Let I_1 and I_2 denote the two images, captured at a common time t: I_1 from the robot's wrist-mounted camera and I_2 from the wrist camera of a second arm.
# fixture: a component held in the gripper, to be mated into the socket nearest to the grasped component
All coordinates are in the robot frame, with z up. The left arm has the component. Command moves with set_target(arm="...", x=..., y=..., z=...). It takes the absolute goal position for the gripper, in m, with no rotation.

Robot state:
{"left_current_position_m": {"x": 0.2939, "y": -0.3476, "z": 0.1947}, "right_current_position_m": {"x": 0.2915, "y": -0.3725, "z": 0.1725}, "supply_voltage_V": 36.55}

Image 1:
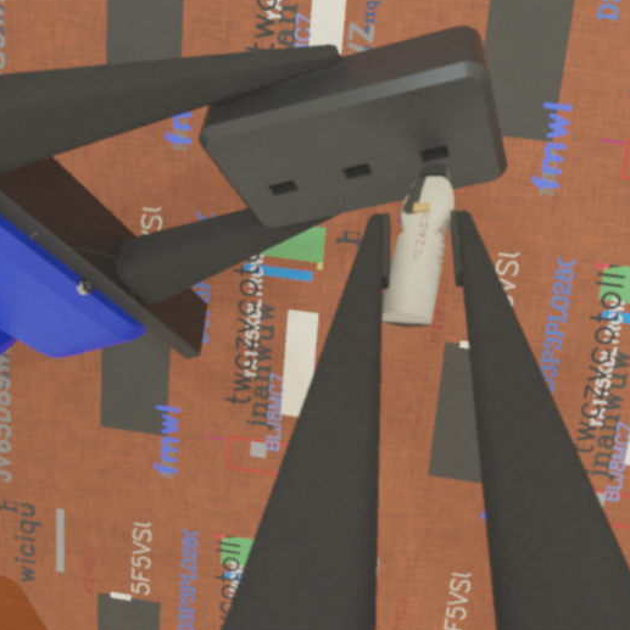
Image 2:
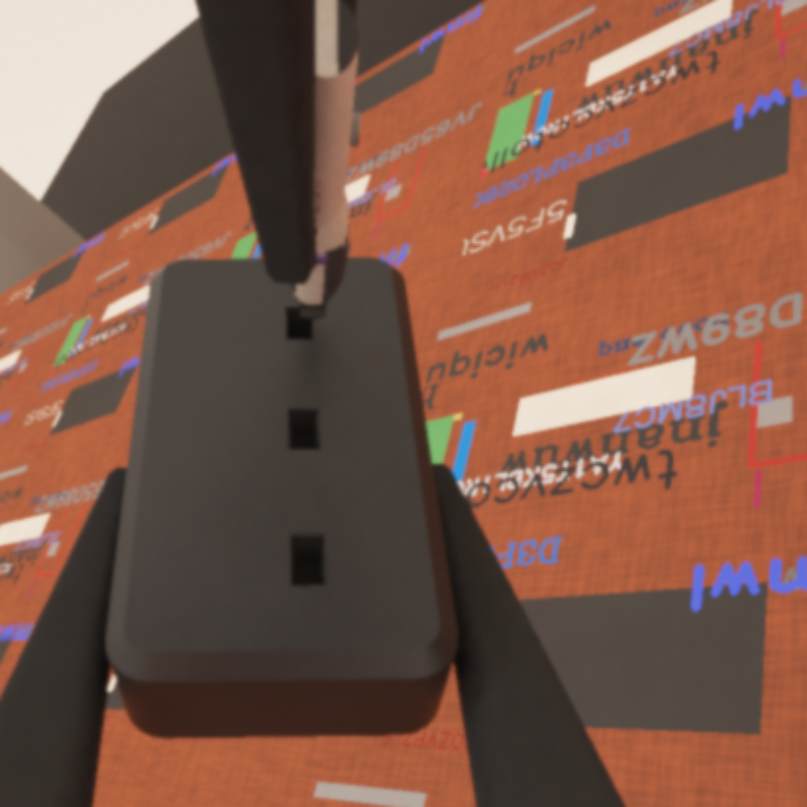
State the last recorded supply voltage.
36.55 V
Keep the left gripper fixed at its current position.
set_target(arm="left", x=0.2939, y=-0.3476, z=0.1947)
